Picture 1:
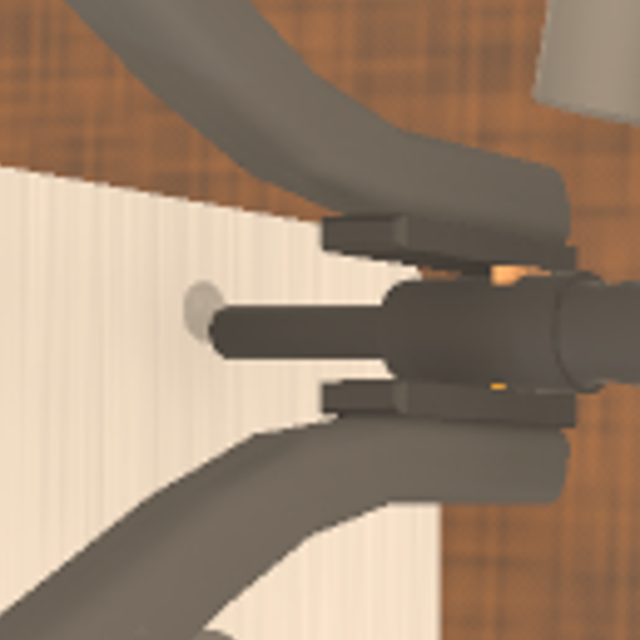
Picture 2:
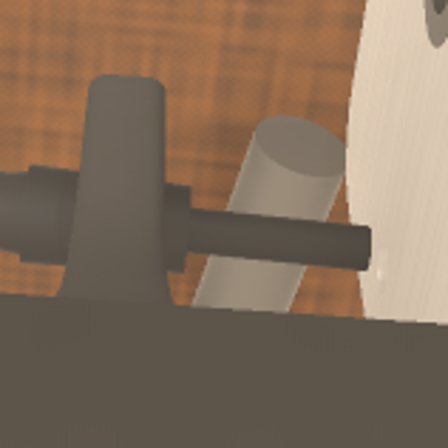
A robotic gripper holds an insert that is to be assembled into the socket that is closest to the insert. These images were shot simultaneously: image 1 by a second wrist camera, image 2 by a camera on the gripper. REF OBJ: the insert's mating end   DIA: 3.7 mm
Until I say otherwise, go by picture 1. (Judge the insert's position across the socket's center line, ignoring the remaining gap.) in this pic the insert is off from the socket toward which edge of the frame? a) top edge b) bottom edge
b

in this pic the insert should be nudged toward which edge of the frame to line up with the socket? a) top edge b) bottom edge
a

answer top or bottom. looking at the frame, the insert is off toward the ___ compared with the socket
bottom
